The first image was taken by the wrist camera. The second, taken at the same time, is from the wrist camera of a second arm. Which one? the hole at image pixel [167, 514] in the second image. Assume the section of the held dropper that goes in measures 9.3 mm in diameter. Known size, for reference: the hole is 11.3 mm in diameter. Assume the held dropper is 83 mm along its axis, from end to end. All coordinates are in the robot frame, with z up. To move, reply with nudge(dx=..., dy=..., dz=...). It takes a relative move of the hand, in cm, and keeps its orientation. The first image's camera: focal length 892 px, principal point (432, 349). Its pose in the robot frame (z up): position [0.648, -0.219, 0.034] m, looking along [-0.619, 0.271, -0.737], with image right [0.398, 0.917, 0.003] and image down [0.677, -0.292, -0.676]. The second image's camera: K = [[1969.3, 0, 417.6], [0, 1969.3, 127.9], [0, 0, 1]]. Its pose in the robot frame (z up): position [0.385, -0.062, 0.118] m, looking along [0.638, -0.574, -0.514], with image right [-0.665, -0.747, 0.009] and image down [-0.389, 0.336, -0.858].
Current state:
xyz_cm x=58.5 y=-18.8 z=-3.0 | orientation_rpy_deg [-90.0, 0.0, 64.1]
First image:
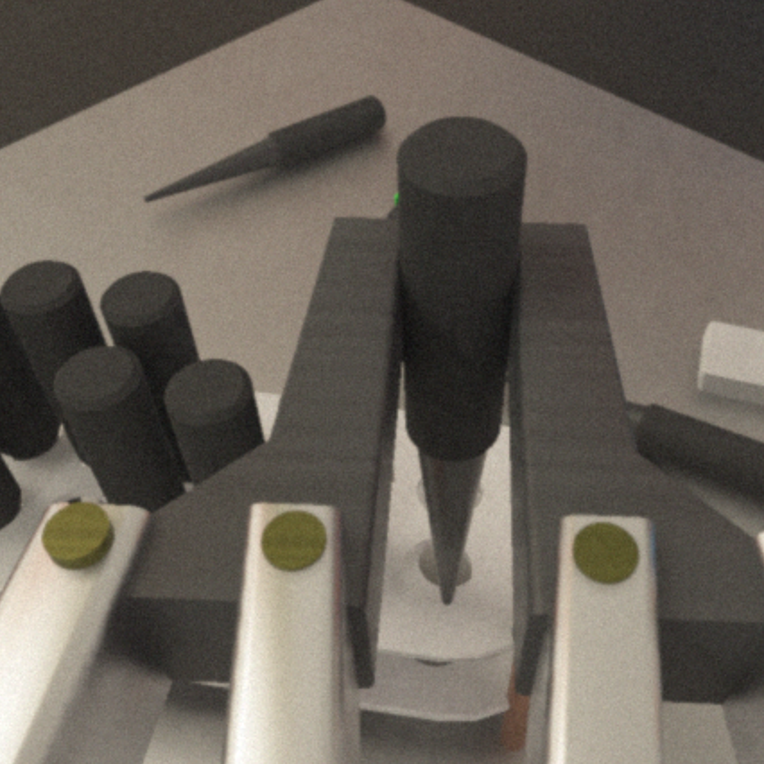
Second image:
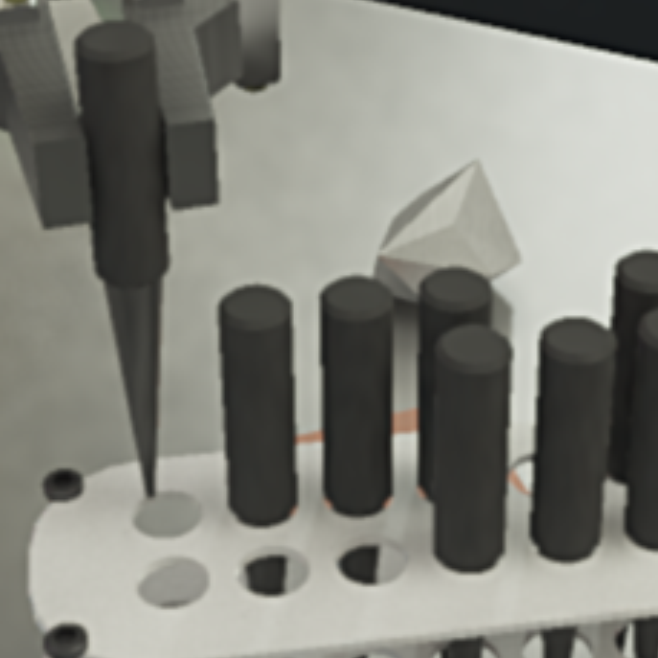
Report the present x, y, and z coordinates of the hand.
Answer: x=58.5 y=-18.8 z=-3.0
